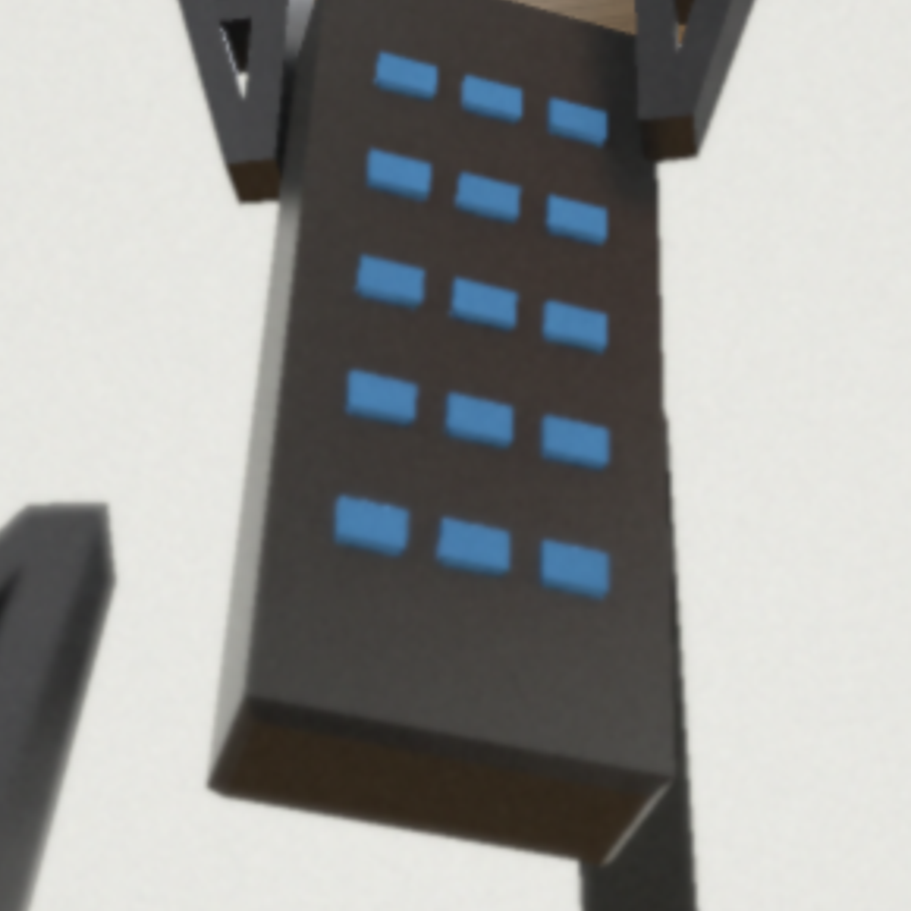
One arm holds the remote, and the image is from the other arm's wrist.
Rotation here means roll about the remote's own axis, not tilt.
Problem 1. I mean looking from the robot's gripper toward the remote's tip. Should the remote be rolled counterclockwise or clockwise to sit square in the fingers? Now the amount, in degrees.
clockwise, 27°

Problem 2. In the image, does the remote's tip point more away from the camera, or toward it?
toward

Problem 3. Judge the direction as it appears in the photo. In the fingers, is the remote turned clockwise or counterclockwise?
clockwise
